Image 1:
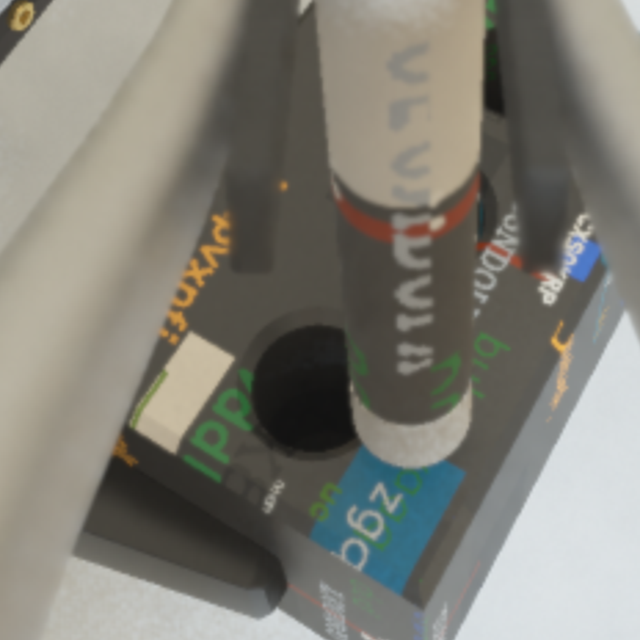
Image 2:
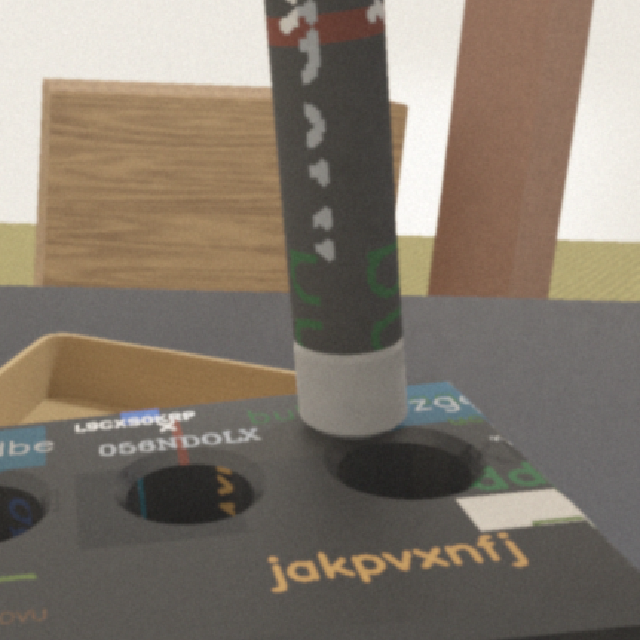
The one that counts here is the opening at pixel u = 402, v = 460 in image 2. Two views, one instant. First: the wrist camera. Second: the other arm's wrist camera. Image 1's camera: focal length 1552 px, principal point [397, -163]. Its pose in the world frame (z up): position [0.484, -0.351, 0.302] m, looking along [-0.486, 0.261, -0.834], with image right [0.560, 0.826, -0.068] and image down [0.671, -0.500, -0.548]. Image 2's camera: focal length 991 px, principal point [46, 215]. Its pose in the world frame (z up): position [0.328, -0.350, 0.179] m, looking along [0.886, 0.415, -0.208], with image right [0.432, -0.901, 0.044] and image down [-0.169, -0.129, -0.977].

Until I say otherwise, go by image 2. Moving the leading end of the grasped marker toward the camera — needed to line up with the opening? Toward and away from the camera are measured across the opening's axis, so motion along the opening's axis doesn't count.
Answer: Yes
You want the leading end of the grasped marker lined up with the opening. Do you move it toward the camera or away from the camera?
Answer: Toward
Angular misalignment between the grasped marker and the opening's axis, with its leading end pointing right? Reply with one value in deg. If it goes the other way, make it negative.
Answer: 1
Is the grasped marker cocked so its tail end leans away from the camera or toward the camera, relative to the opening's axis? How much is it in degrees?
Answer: 2° toward
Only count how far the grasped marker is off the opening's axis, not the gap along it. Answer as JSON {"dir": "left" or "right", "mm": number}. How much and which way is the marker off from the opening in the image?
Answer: {"dir": "left", "mm": 5.2}
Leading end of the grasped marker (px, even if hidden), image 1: [412, 412]
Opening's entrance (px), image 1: [315, 381]
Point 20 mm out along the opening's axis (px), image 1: [306, 298]
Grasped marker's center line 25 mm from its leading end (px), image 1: [408, 298]
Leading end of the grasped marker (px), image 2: [353, 417]
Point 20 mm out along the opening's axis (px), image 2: [395, 288]
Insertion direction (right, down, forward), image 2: [0.12, 0.97, 0.23]
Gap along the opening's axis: 0.4 mm
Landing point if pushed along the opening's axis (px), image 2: [353, 420]
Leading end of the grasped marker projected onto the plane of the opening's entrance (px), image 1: [412, 414]
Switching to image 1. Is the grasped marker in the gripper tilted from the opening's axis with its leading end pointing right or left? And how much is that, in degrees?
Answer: 1° right
